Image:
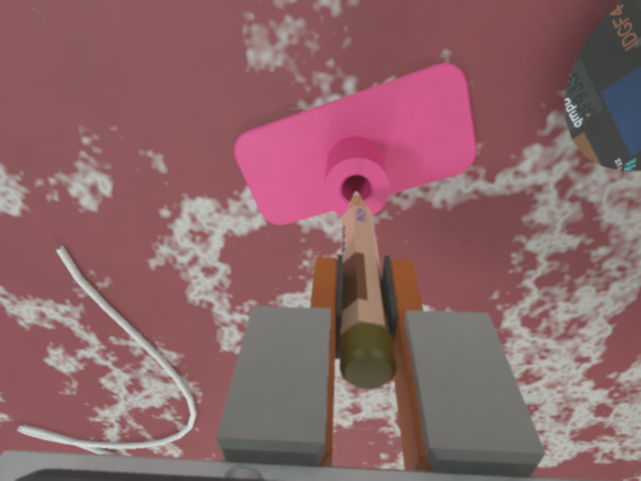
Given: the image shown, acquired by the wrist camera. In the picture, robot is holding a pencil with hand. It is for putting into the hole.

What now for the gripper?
It's lined up and straight, so push it straight in.
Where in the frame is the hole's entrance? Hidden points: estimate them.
(356, 190)
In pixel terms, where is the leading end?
(356, 192)
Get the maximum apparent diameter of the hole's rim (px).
30
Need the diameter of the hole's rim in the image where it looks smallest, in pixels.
28
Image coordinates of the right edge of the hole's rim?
(371, 188)
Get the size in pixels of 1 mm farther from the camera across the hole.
2.4
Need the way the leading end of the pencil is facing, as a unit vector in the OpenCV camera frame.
[0.06, -0.50, 0.87]
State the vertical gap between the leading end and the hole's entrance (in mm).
2
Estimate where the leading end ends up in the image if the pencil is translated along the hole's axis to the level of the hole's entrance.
(356, 190)
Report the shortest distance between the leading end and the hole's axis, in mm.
0
